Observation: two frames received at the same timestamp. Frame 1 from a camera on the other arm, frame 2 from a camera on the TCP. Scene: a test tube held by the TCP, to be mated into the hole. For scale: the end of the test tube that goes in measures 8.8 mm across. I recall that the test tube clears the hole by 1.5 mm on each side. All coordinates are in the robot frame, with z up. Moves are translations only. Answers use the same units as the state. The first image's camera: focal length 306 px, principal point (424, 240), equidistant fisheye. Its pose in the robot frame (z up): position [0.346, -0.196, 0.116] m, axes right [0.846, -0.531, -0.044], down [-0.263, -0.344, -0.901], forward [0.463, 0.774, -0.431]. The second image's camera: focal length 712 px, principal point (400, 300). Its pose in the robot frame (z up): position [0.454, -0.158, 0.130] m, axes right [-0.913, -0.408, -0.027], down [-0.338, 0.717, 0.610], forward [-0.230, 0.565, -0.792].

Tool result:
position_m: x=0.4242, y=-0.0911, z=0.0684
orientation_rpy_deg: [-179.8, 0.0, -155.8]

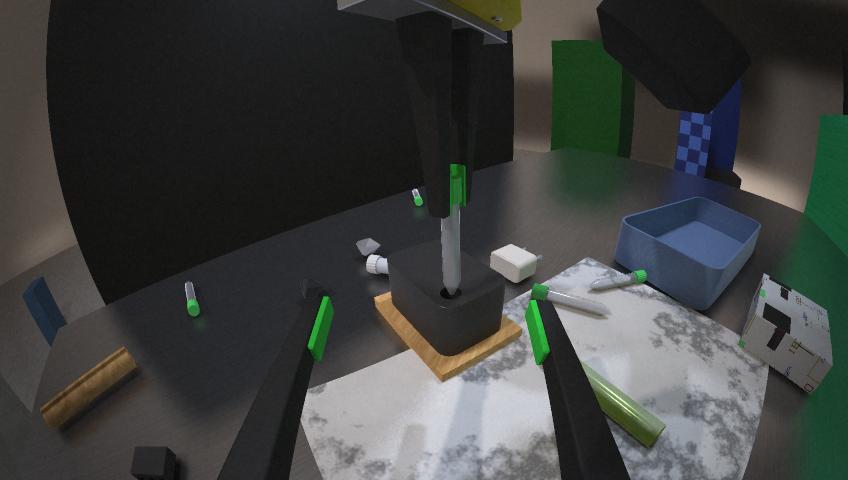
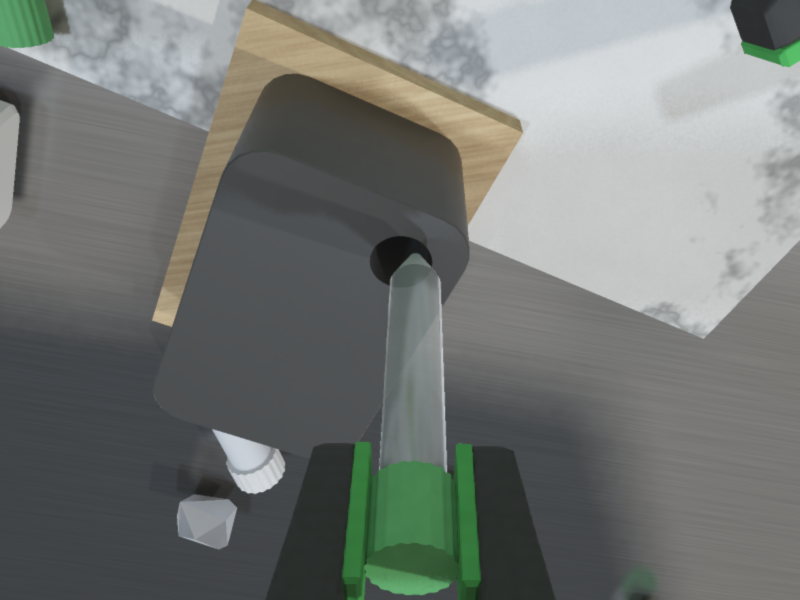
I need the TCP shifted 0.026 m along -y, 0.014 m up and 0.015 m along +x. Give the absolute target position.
x=0.4392, y=-0.1171, z=0.0824
